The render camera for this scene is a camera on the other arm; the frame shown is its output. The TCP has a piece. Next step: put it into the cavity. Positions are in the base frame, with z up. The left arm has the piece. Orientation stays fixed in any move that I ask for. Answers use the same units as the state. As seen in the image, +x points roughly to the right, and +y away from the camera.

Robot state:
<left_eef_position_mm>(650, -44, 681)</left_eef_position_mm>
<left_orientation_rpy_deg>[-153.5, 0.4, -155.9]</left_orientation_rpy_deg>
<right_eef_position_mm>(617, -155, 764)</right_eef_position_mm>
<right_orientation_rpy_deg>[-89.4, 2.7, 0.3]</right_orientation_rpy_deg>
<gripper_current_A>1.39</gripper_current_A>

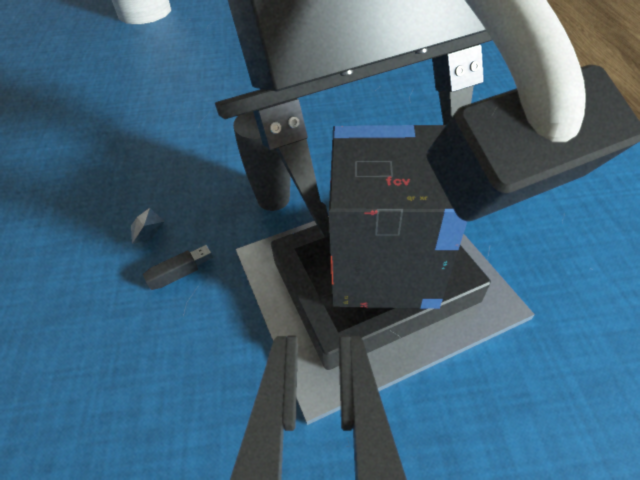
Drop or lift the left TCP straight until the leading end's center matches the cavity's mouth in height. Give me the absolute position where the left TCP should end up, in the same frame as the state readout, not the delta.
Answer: (650, -44, 679)
